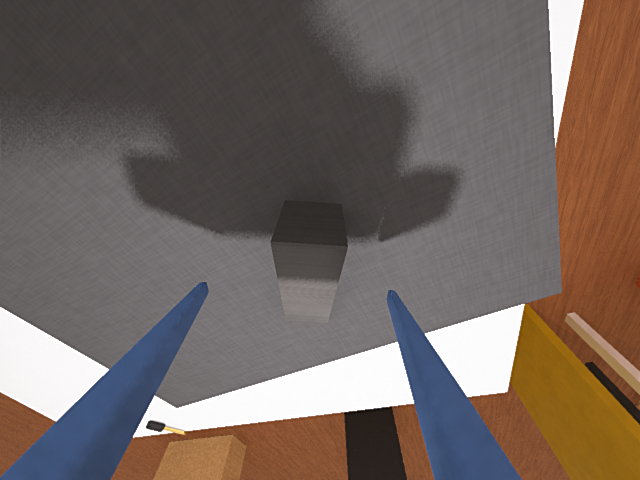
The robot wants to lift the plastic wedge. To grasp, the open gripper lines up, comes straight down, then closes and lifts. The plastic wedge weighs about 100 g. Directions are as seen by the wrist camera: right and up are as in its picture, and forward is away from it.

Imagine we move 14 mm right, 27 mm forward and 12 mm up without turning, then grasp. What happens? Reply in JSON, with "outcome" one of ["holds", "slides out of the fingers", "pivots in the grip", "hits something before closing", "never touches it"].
{"outcome": "holds"}
